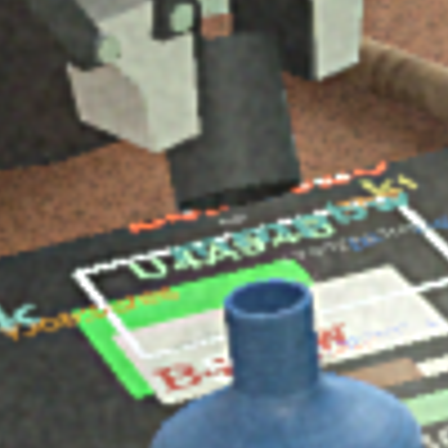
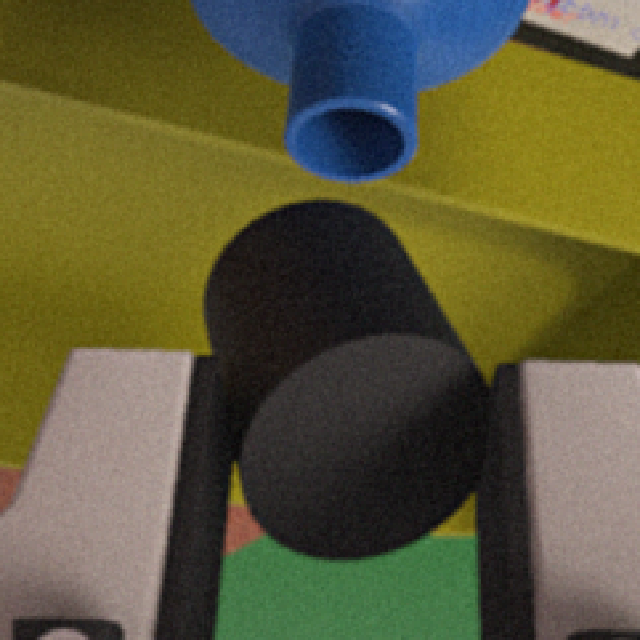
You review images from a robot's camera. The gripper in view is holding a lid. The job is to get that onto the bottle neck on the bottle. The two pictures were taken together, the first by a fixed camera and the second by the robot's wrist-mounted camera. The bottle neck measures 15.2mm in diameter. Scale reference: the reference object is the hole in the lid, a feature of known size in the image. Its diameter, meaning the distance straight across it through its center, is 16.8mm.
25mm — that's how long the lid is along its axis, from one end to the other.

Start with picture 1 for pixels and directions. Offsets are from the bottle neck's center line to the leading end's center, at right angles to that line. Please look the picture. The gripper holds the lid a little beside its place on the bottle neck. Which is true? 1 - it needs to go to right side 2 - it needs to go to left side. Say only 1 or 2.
1
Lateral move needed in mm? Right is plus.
2.7 mm
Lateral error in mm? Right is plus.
-2.7 mm
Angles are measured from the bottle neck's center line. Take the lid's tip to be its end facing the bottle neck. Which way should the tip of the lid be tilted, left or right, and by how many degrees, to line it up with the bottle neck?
Left, 5 degrees
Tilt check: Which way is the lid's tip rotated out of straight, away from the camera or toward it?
The tip is rotated 32° toward the camera.
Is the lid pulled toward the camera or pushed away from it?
pulled
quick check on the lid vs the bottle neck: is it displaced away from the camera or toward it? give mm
toward the camera, 2.1 mm
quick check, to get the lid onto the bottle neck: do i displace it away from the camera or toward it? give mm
away from the camera, 2.1 mm
